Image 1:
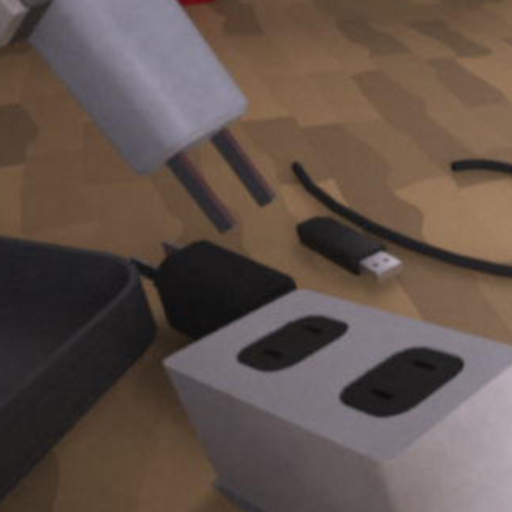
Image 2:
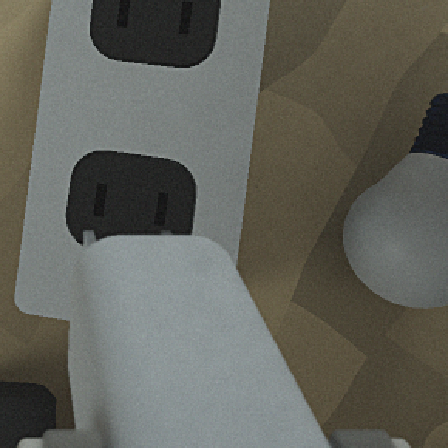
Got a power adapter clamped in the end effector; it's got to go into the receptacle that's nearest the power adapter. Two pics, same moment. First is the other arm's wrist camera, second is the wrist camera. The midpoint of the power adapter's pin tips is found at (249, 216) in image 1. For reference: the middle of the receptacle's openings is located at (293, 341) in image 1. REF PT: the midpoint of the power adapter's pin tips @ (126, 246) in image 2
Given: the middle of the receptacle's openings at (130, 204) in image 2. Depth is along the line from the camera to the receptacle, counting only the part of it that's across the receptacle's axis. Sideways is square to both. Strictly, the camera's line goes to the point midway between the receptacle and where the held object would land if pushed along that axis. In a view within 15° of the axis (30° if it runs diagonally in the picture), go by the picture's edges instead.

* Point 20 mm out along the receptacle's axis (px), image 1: (267, 268)
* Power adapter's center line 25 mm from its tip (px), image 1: (176, 118)
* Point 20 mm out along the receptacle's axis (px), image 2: (135, 219)
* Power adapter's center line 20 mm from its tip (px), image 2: (148, 322)
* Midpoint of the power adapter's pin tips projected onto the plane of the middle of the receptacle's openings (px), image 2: (120, 216)
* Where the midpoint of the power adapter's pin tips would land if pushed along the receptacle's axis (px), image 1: (292, 335)

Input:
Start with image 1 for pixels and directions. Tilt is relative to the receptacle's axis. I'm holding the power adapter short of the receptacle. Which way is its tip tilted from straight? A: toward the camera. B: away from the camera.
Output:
A

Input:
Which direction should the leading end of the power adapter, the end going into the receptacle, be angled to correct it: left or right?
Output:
left

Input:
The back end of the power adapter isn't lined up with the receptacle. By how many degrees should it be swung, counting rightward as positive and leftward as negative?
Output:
+18°

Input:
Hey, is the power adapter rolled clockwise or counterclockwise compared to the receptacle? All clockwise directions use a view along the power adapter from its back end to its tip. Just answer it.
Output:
Counterclockwise

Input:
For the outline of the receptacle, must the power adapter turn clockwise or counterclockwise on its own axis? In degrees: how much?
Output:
6° clockwise

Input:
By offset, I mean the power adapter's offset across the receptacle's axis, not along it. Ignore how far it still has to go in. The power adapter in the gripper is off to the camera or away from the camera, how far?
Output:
Away from the camera, 3.3 mm.

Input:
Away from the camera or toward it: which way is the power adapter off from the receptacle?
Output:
away

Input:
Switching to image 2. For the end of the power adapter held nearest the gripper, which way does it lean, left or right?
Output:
right
